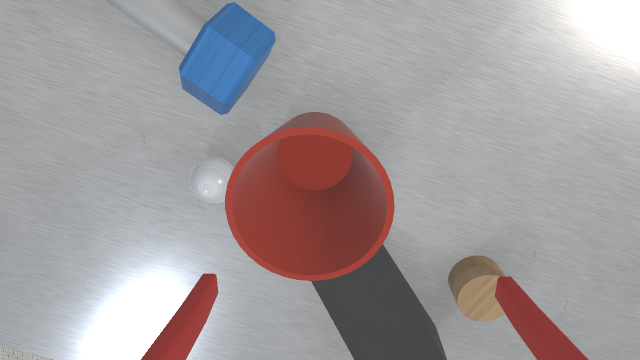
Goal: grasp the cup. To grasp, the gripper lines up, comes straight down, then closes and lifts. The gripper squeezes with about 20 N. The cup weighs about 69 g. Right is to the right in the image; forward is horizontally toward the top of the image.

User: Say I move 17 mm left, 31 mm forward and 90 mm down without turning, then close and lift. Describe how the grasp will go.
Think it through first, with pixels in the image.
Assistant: Open fingertips: [222, 132] and [408, 133]
Their height above the table: 60 mm
Way in: clear.
The fingers overlap it by 29 mm from their tips.
They meet a corner or a slope.
That's too steep for friction to hold.
Answer: It slips out as the fingers close.

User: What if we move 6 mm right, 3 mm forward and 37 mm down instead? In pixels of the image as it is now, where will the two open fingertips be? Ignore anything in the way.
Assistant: [250, 227] and [478, 229]

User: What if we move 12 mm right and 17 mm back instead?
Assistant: [252, 322] and [521, 326]

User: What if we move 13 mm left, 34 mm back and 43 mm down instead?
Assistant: [219, 289] and [424, 291]

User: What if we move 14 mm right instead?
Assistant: [255, 284] and [535, 287]

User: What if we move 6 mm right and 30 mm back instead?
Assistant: [240, 350] and [500, 354]

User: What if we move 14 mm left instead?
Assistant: [179, 283] and [457, 287]
